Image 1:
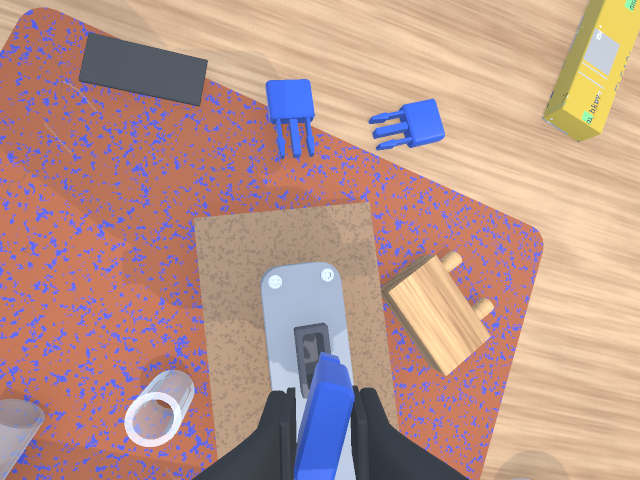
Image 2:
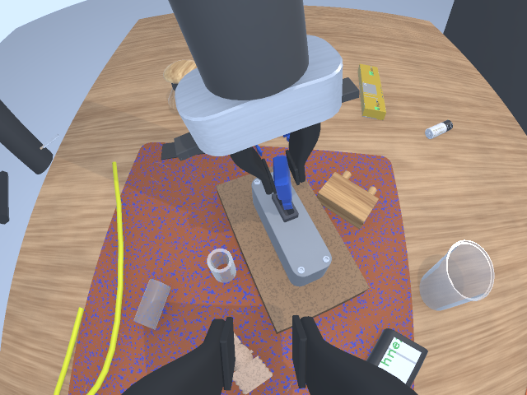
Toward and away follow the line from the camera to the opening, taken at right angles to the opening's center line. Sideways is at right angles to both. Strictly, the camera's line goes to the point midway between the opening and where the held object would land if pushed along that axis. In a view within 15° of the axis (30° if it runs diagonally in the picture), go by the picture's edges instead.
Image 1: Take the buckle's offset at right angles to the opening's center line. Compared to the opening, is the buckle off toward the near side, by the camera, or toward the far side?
Toward the far side, 2.7 mm.

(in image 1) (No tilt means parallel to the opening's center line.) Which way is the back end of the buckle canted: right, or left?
It's canted left.

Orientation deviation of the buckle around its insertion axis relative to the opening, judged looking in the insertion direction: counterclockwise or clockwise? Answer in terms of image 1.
clockwise

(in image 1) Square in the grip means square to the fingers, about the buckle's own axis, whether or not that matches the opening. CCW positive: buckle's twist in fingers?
-16.6°

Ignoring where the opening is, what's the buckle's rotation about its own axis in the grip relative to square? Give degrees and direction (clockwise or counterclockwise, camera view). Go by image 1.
16.6° clockwise
